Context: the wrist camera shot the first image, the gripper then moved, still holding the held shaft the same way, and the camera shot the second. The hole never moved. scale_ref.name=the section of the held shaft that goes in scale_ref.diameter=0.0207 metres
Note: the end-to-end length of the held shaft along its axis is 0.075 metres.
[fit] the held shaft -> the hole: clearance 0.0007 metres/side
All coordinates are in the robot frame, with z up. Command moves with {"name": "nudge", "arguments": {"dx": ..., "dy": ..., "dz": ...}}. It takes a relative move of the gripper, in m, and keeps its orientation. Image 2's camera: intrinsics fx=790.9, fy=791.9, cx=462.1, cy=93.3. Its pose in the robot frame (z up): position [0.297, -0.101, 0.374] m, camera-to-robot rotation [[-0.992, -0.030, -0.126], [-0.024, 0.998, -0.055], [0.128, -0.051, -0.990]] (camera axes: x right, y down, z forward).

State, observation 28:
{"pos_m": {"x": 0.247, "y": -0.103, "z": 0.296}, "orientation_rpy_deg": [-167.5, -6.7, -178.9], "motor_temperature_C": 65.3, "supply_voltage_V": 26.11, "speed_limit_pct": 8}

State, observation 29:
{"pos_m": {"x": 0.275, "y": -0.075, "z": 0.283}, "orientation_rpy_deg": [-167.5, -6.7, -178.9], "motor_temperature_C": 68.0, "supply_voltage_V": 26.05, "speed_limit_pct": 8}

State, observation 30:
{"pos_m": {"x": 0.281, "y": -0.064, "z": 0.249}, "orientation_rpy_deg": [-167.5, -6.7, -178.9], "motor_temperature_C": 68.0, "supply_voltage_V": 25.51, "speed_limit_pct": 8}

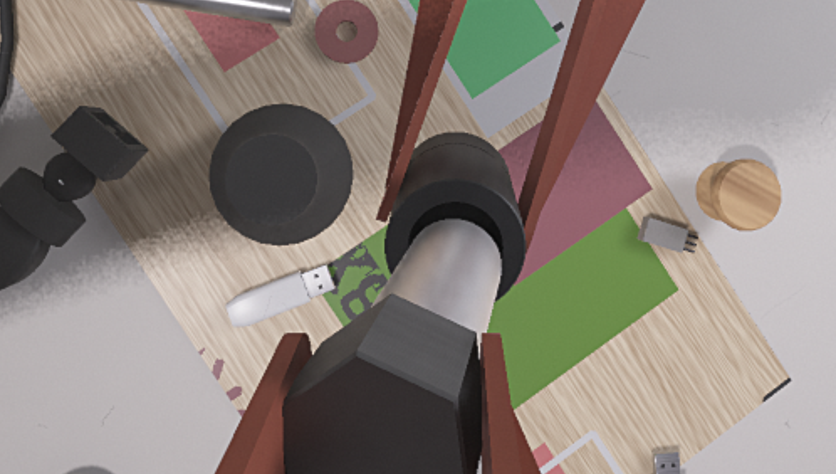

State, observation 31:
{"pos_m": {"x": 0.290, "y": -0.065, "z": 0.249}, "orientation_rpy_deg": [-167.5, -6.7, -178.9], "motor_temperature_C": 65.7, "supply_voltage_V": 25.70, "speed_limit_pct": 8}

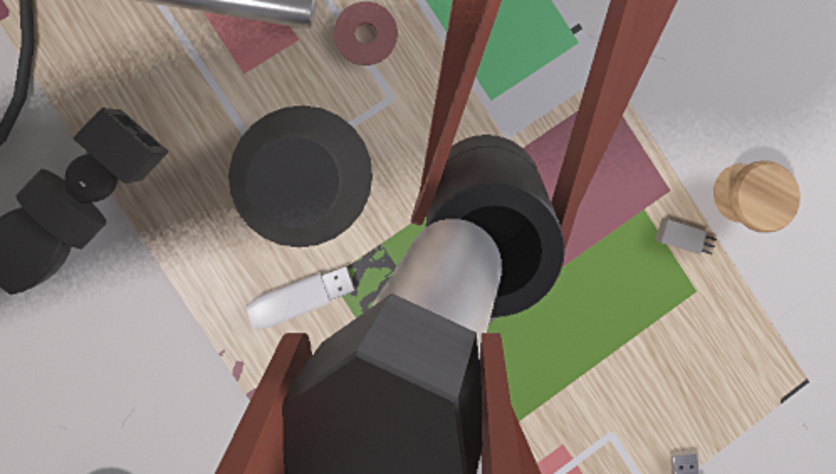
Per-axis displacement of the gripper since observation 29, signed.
{"x": 0.015, "y": 0.010, "z": -0.034}
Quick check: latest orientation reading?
[-167.5, -6.7, -178.9]
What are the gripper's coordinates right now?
{"x": 0.290, "y": -0.065, "z": 0.249}
